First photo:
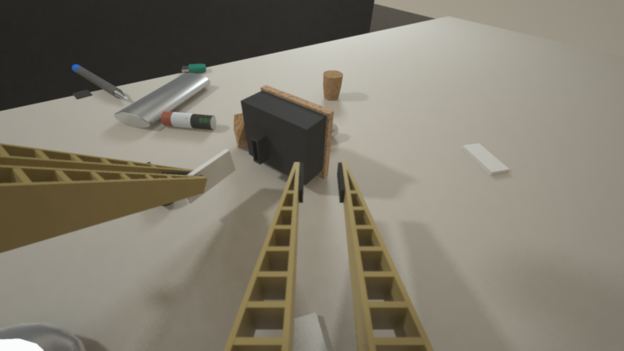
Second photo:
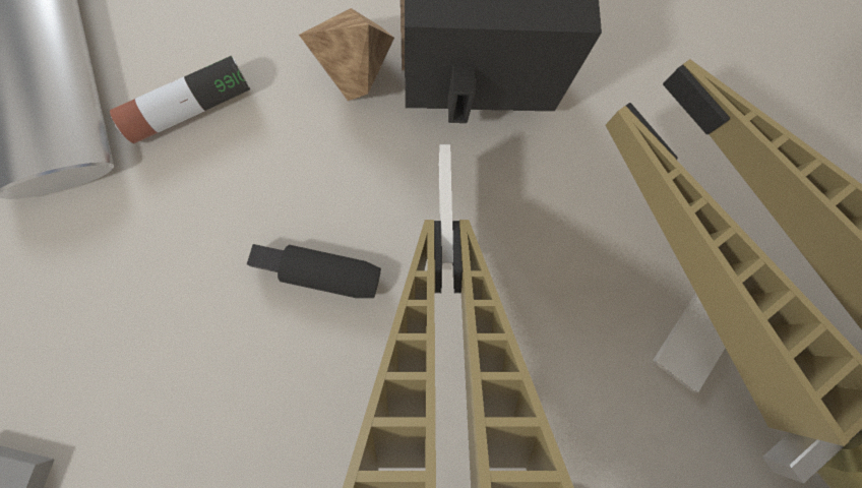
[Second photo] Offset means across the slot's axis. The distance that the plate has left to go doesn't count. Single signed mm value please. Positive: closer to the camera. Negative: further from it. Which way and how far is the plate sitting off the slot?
1.3

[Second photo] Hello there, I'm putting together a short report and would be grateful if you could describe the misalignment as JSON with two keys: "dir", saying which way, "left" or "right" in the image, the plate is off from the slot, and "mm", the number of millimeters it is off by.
{"dir": "left", "mm": 6.1}

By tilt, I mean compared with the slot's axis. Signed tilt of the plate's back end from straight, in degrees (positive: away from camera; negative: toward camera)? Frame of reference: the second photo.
+3°
